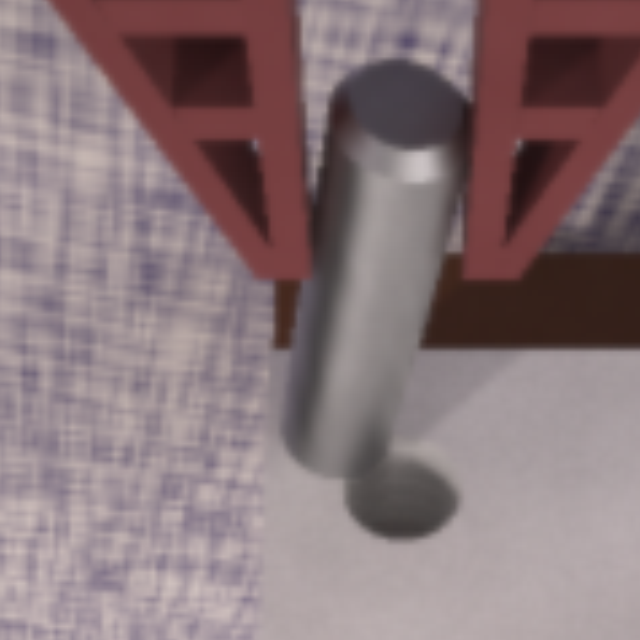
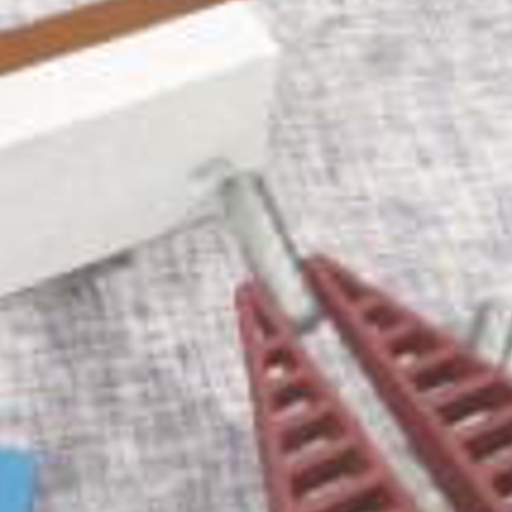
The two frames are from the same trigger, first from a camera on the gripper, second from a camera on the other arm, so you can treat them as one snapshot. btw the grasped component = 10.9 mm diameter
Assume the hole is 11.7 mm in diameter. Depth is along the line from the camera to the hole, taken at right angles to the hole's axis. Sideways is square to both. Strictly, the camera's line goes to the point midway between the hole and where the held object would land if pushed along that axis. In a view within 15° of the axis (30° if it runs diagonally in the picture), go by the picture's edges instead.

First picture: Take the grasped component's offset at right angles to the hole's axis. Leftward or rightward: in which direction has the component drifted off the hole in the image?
Leftward
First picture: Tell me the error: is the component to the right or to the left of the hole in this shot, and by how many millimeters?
To the left, 7 millimeters
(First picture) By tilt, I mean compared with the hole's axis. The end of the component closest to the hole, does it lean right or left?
It leans left.
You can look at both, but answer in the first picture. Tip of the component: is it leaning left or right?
Left.
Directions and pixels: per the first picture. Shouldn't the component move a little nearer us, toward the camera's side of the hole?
Yes
